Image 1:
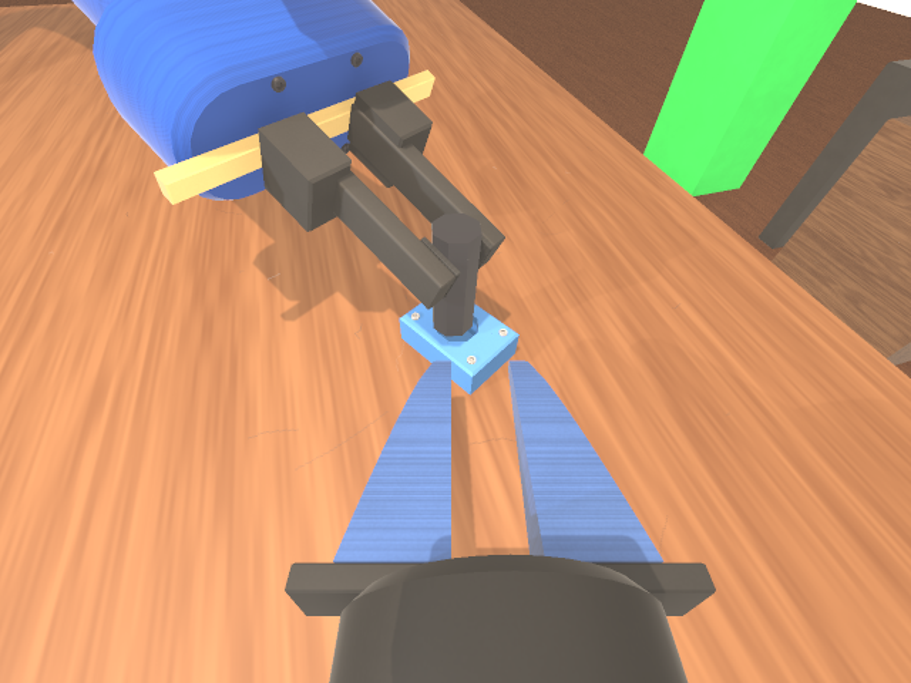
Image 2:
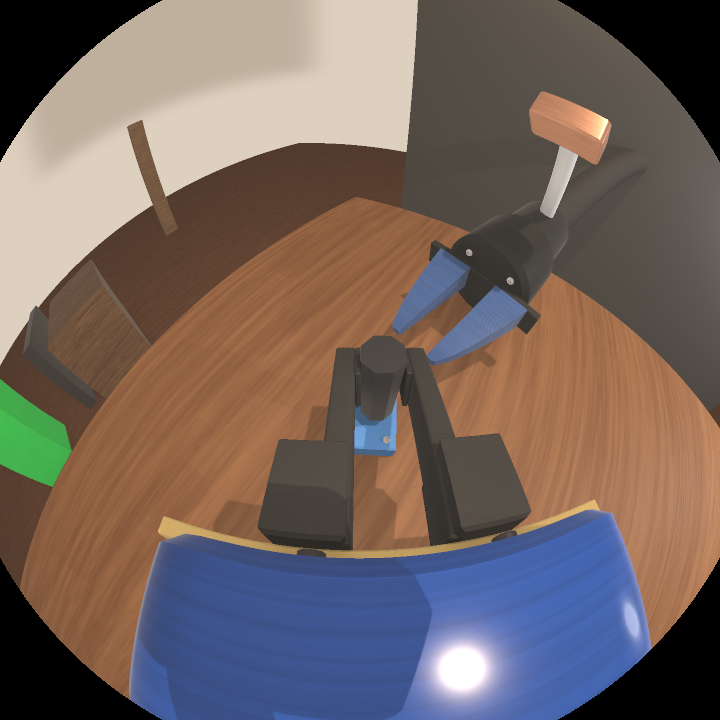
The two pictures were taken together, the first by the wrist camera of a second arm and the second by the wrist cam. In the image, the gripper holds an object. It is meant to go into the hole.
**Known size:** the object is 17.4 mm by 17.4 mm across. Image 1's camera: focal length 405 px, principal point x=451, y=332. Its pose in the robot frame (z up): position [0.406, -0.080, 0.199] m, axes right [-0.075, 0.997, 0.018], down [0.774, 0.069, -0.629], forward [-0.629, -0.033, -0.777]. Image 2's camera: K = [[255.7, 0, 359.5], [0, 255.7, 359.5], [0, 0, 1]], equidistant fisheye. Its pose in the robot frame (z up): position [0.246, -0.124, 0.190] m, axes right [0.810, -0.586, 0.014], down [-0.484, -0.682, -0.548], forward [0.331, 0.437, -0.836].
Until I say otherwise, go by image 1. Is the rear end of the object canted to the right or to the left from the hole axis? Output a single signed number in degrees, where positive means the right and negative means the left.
1
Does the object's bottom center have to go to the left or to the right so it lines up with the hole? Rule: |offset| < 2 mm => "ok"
Right
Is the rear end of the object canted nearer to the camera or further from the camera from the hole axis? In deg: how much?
Further, 1°
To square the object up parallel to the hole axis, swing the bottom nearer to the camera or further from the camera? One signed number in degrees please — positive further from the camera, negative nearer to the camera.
1
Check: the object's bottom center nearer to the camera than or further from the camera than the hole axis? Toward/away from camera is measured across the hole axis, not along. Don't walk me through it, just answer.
Nearer
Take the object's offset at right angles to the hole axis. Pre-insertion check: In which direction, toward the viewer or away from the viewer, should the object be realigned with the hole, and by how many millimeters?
Away from the viewer, 2.7 mm
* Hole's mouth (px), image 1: x=457, y=325
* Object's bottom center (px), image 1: x=452, y=321
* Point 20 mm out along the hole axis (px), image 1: x=458, y=295
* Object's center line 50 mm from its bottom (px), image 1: x=456, y=228
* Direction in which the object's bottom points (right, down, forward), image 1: [-0.03, 0.64, 0.77]
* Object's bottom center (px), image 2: x=376, y=405
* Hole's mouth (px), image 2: x=369, y=409
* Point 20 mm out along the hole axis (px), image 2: x=371, y=394
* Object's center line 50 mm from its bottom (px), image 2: x=383, y=354
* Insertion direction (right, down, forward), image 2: [-0.01, 0.55, 0.84]
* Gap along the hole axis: 6.0 mm
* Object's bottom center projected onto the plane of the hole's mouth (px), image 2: x=375, y=409
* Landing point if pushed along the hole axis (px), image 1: x=452, y=329
